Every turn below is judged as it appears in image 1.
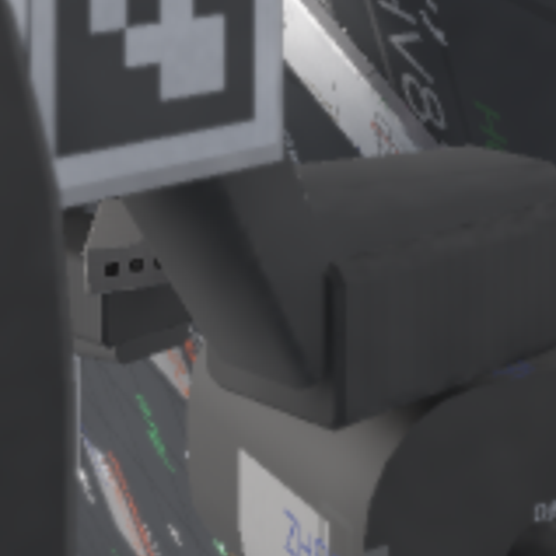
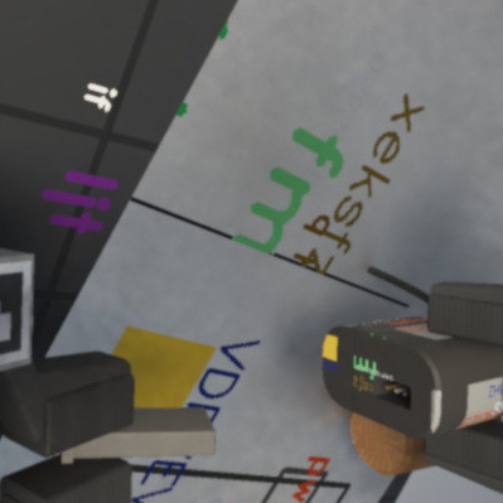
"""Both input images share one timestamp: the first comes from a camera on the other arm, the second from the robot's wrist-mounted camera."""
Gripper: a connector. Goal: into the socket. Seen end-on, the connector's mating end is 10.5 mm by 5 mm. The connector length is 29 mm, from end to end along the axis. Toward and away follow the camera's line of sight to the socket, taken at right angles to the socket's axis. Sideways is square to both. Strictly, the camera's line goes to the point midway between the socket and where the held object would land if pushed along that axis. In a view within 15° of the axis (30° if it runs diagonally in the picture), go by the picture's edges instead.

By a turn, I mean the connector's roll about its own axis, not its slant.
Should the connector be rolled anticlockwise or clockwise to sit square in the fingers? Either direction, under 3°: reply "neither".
Clockwise
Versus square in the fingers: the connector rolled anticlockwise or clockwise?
Anticlockwise
